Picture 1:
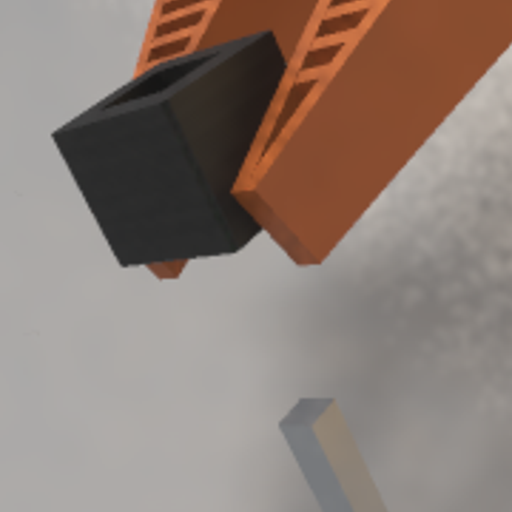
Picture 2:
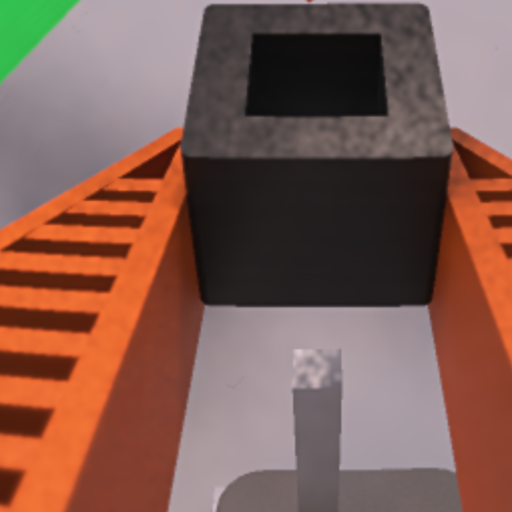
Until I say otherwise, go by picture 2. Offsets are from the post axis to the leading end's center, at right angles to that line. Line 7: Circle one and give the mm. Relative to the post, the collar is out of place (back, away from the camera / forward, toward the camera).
Forward, toward the camera, 2.3 mm
